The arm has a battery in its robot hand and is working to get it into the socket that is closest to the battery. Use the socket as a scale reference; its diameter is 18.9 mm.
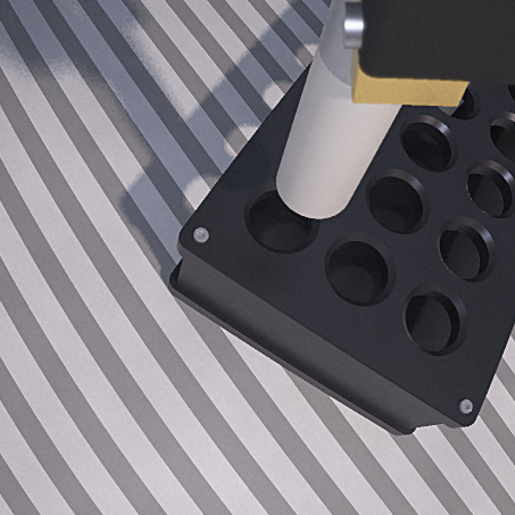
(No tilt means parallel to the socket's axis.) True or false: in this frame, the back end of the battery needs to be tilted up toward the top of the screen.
False

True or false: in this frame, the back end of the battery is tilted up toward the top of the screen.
True

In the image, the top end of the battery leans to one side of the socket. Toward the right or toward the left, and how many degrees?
Toward the left, 5°

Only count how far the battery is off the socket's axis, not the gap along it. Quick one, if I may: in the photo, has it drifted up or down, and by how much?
Down, 5 mm

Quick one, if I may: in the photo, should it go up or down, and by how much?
Up, 5 mm
